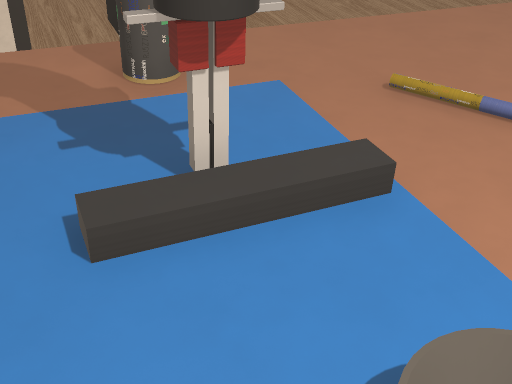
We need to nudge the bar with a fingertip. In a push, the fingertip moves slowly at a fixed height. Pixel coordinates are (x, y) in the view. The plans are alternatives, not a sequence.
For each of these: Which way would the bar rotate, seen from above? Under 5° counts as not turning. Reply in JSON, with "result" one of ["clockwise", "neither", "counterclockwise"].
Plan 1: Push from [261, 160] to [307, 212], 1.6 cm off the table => {"result": "clockwise"}
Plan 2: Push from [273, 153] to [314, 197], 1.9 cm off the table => {"result": "clockwise"}
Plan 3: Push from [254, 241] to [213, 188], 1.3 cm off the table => {"result": "clockwise"}
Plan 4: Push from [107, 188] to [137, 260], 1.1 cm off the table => {"result": "counterclockwise"}
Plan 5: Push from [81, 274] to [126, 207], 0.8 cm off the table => {"result": "clockwise"}
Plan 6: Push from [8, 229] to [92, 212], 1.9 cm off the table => {"result": "neither"}
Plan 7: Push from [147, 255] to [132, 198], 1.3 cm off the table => {"result": "clockwise"}
